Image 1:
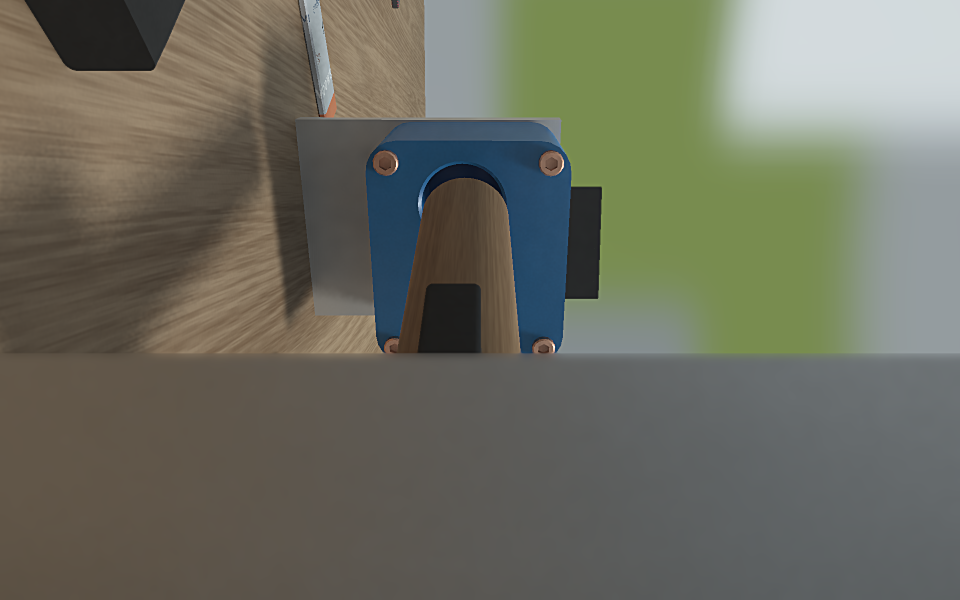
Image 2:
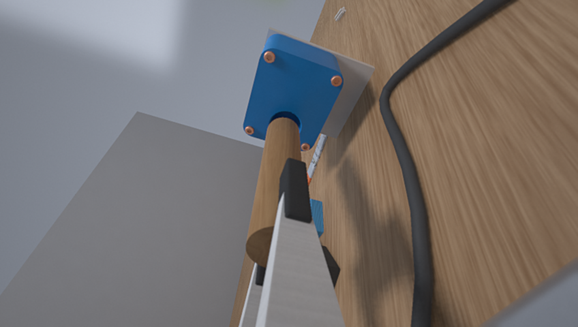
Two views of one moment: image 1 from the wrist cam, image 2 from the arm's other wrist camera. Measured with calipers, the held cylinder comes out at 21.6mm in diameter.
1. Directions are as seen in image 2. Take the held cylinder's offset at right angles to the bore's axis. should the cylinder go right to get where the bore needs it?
yes
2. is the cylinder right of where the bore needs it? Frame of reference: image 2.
no
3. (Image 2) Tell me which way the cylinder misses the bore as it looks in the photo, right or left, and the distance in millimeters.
Left, 0.9 millimeters
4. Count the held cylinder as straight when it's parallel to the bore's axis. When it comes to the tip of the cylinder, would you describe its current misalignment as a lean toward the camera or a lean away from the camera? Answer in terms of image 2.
Away
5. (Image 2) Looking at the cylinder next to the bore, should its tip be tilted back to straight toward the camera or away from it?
Its tip should be tilted back toward the camera.
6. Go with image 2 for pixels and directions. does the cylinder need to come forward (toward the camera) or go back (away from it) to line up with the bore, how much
back, 0.9 mm
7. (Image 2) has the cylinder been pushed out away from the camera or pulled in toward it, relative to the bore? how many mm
pulled in toward the camera, 0.9 mm
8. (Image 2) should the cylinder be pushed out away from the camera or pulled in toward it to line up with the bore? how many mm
pushed out away from the camera, 0.9 mm
